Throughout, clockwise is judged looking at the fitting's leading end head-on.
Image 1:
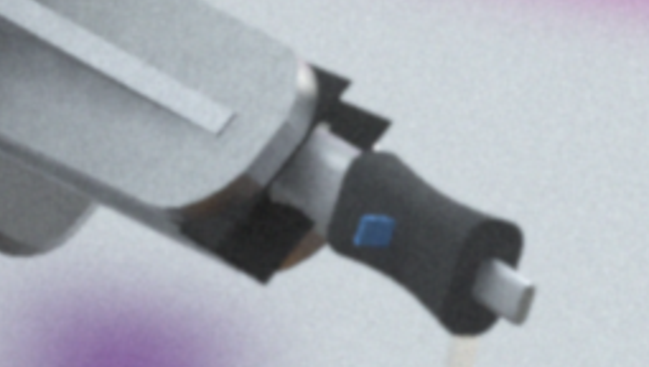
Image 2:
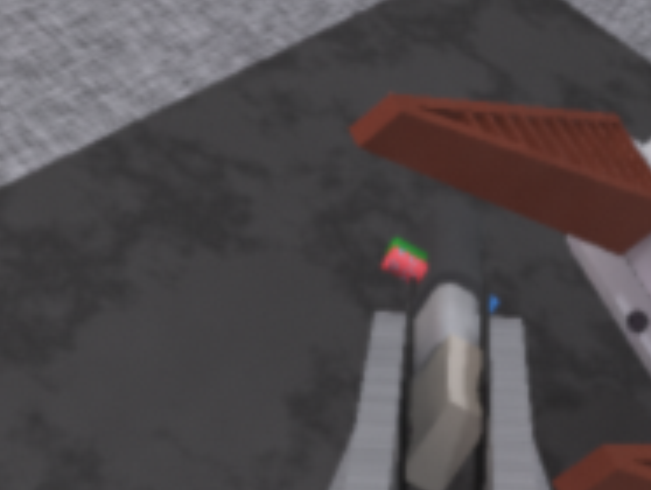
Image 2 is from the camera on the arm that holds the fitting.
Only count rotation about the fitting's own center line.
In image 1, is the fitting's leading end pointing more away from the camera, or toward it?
Toward
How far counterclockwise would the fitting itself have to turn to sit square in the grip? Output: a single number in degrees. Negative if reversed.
-29
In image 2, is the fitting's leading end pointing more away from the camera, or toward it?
Away
